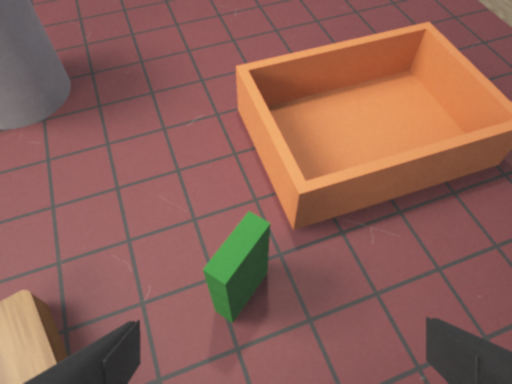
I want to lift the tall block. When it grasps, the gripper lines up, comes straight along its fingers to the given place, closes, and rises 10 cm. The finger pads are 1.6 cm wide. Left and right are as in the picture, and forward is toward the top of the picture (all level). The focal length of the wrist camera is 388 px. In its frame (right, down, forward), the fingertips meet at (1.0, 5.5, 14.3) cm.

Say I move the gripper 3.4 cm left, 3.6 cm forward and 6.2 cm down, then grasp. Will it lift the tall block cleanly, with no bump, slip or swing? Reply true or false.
false

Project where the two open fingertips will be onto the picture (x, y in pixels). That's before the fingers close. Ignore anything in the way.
(117, 299) and (306, 297)

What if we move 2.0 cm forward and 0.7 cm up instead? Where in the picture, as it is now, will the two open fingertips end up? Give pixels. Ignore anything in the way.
(144, 283) and (419, 280)

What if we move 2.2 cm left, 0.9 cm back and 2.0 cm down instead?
(94, 377) and (358, 374)

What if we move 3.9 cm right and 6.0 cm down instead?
(248, 370) and (459, 367)

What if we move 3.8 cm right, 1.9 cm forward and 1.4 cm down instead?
(246, 303) and (493, 300)

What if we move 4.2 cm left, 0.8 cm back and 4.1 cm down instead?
(66, 381) and (302, 378)

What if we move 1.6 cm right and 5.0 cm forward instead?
(196, 221) and (434, 219)
